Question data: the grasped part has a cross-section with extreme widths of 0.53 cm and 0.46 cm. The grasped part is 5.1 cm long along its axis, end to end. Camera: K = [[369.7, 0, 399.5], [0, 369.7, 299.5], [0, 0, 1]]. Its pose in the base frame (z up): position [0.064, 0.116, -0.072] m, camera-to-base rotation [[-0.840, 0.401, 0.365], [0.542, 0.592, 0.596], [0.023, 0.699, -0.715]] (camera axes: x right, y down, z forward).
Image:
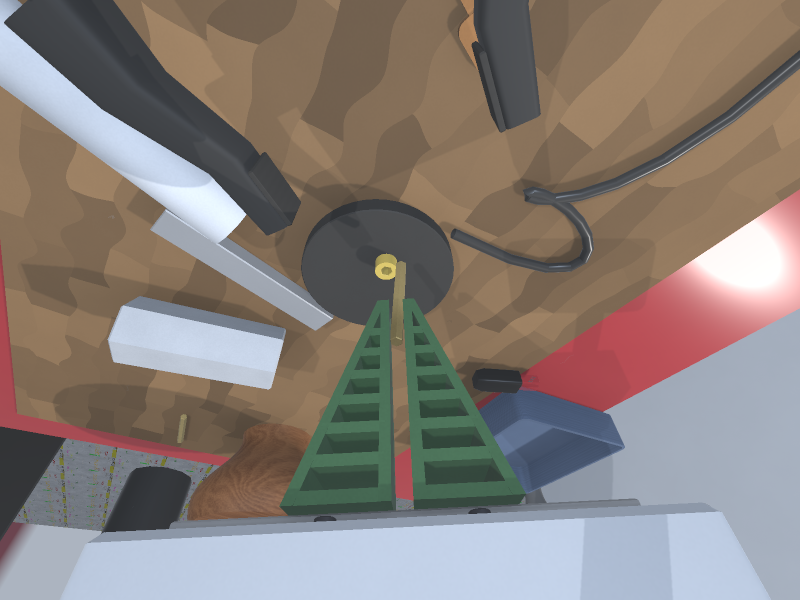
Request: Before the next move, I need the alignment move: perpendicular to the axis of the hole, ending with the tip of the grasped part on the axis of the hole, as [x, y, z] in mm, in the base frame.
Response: [12.4, 5.4, 0.0]

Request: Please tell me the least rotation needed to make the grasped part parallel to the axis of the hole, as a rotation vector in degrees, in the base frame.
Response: [-6, 0, 0]

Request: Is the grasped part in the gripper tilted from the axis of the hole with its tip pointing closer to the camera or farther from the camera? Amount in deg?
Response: Farther, 5°

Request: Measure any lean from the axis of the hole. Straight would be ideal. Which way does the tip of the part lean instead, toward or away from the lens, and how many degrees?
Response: Away from the lens, 5°

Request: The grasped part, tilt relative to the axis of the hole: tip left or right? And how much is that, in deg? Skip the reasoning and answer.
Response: Right, 4°

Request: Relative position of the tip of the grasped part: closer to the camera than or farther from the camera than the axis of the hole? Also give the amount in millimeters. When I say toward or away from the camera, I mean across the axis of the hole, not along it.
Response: Closer, 11.3 mm

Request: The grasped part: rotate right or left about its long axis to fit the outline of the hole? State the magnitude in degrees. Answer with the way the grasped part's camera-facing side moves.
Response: Unclear from this view: probably between 39° left and 9° left. A closer look or another angle would help.

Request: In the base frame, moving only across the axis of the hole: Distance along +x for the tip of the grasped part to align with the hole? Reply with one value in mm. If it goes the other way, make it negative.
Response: +12.4
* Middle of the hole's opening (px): (386, 271)
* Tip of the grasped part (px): (401, 264)
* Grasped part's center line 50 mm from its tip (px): (396, 340)
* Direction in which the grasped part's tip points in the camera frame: [0.04, -0.64, 0.77]
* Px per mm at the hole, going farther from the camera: 1.5
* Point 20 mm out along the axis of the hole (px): (386, 298)
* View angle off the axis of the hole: 40°
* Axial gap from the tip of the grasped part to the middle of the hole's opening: 8.9 mm
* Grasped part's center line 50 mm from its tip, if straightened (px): (404, 347)
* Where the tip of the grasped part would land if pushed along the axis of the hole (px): (400, 253)
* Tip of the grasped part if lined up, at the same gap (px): (386, 282)
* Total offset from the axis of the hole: 13.5 mm
